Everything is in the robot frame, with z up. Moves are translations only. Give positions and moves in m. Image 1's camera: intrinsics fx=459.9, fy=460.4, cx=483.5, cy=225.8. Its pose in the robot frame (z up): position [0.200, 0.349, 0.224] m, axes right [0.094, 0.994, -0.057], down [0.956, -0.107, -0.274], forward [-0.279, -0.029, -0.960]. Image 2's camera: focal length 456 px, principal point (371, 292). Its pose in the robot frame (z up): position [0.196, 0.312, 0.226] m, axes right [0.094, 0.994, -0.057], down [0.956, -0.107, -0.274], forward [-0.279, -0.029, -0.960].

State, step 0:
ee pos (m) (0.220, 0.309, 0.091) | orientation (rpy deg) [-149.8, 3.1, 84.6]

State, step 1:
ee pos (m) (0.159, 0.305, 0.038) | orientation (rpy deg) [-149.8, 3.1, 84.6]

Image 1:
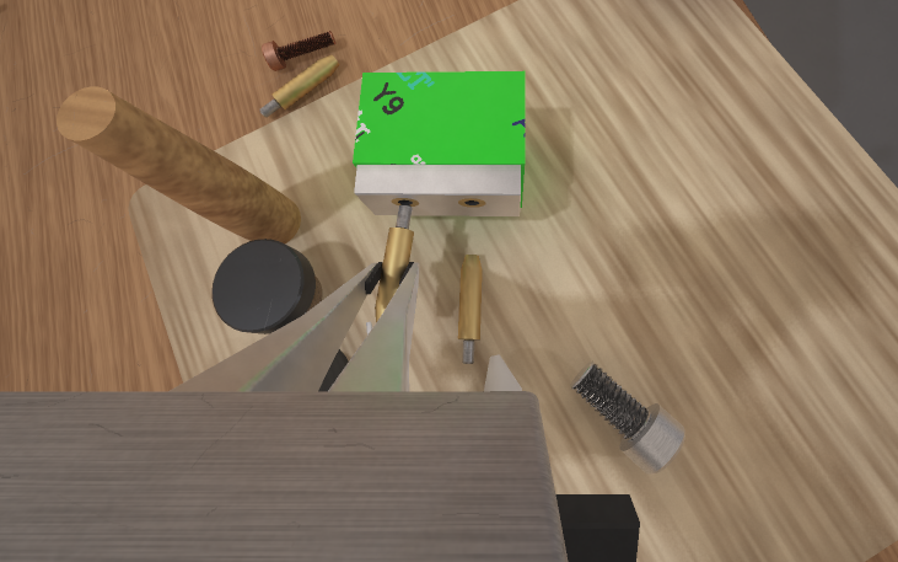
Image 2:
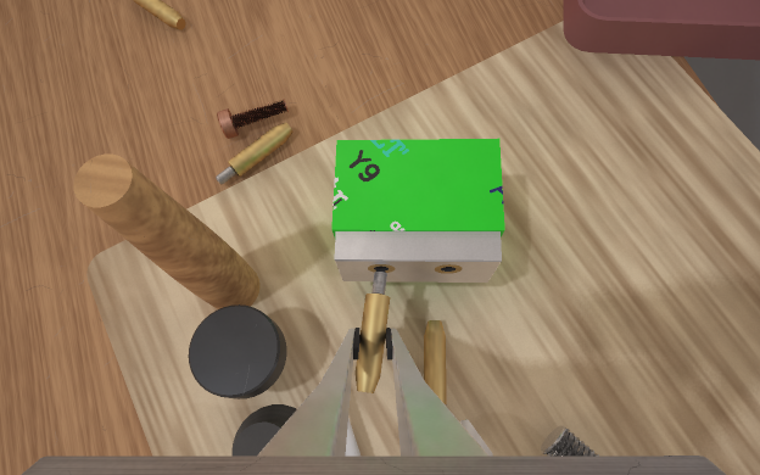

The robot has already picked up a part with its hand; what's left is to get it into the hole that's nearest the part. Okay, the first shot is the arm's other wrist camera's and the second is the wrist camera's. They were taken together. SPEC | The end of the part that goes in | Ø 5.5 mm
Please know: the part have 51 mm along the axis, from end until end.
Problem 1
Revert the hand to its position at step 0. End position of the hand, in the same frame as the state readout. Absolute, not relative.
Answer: (0.220, 0.309, 0.091)
